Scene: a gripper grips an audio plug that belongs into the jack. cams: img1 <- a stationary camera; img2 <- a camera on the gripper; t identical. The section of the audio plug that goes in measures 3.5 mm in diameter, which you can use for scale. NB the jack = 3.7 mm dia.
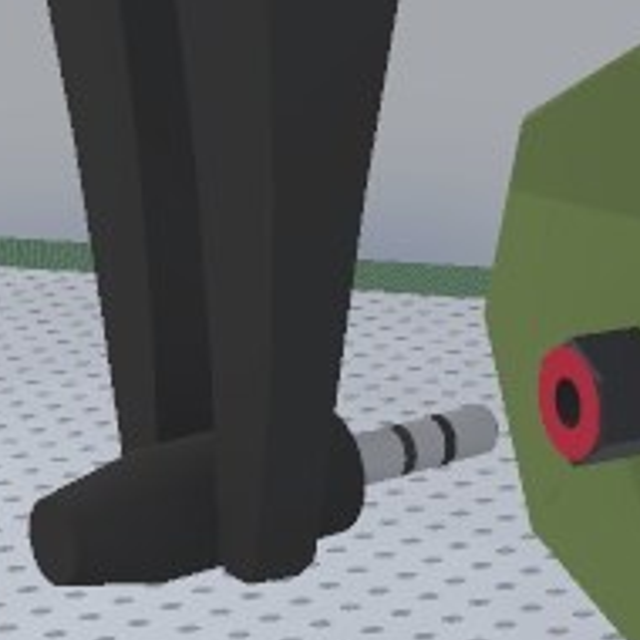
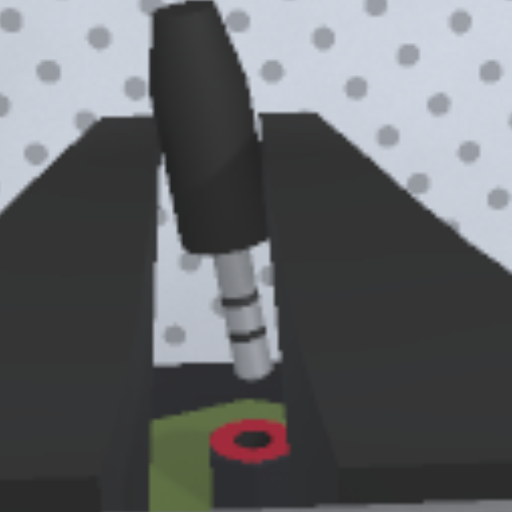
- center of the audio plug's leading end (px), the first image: [487, 426]
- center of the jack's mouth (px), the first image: [568, 403]
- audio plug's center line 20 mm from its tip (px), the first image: [252, 488]
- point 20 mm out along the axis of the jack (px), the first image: [317, 446]
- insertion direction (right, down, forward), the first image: [0.82, -0.06, 0.56]
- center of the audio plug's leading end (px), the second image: [255, 374]
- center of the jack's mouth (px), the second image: [253, 439]
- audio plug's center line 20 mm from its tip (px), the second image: [215, 174]
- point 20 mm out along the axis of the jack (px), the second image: [249, 244]
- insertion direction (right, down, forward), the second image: [0.00, 0.91, 0.42]
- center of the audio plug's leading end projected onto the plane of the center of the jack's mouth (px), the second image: [256, 435]
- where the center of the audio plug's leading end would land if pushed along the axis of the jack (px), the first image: [566, 413]

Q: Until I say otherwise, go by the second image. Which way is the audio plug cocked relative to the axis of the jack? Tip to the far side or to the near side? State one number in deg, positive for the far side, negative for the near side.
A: -1

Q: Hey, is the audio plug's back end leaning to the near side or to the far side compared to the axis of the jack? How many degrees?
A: far side, 1 deg

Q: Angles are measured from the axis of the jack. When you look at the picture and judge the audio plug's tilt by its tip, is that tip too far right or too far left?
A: The tip is too far right.

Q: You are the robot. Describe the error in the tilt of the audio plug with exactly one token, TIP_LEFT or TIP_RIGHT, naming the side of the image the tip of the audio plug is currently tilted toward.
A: TIP_RIGHT

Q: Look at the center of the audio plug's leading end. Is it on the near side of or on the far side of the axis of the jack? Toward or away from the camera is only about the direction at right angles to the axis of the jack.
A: far side

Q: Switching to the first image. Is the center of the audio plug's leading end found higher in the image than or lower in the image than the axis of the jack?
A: lower
